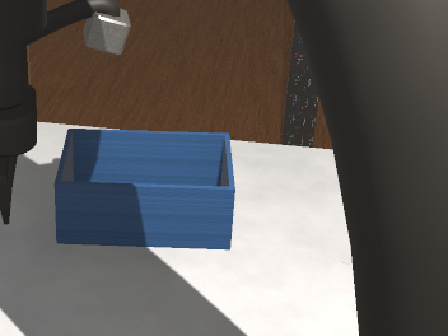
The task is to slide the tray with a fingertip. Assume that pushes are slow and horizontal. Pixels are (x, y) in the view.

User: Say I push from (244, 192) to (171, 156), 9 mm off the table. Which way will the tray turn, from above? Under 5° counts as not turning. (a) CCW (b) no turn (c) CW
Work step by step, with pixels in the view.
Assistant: In the view, it goes mostly left.
The center of mass is at (145, 193). Projected to the push's height, it's at (145, 204).
The push's line passes above the center of mass.
Pushing left, above the center of mass, turns it counterclockwise.
Answer: a
